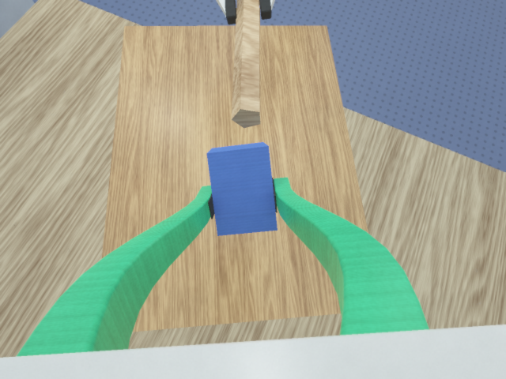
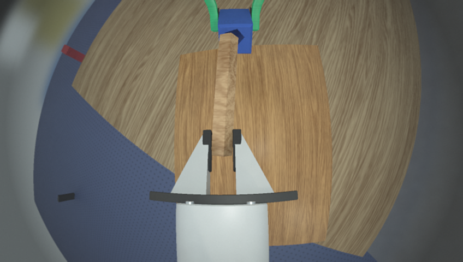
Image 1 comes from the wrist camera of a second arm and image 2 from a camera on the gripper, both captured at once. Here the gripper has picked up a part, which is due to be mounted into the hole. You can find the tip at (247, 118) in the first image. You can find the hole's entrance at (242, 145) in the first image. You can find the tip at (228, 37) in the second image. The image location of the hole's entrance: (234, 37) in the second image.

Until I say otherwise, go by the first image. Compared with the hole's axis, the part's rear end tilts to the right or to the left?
Right

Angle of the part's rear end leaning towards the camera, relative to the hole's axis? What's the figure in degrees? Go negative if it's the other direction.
-29

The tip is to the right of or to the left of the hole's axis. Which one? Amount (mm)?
Right, 4.0 mm

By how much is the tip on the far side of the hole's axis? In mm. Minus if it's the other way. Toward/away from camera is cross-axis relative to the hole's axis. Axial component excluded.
-7.8
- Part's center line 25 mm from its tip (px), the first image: (247, 80)
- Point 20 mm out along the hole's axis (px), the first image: (237, 107)
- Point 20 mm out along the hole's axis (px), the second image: (234, 49)
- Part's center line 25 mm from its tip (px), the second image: (226, 64)
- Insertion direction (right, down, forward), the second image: [-0.02, -0.87, 0.49]
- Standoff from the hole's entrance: 12.4 mm
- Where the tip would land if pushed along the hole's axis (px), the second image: (228, 30)
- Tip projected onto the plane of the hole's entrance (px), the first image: (250, 144)
